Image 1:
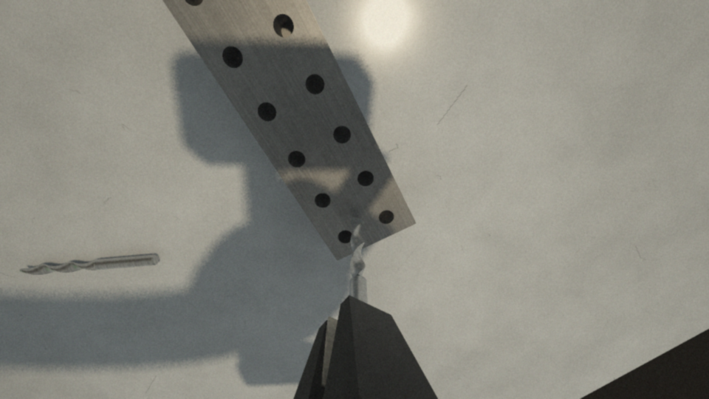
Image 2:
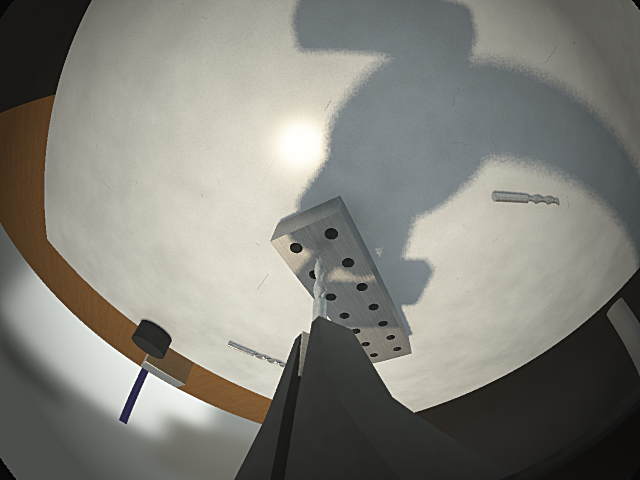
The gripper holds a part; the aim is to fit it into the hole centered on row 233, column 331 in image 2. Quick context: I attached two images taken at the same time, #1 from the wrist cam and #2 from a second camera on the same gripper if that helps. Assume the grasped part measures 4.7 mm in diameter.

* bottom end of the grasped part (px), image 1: [357, 220]
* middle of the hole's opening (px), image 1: [345, 236]
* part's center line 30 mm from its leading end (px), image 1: [358, 278]
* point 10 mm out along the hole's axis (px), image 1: [346, 251]
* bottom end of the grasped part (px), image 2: [320, 252]
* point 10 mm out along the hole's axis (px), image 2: [330, 247]
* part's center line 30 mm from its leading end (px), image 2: [319, 299]
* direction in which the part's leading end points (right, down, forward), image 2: [0.00, -0.48, 0.88]
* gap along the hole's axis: 2.4 mm
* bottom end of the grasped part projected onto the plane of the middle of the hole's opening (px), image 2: [321, 249]
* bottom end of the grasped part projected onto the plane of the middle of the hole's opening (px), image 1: [356, 217]
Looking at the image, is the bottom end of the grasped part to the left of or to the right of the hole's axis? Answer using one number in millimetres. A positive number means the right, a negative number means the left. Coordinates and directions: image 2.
-3.9
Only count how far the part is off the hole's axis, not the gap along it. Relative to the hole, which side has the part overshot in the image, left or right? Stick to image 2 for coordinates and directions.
Left
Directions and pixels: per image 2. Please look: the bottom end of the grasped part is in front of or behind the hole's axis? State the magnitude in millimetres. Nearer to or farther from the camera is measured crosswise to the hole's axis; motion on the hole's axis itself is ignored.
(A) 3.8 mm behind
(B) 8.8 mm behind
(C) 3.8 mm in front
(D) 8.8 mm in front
B
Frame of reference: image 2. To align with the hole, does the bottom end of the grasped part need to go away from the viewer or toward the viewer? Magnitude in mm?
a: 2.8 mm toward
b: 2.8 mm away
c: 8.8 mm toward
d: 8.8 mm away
c
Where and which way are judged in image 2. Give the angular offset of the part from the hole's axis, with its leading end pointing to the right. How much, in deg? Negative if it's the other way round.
-3
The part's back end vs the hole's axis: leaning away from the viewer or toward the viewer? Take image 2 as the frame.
toward
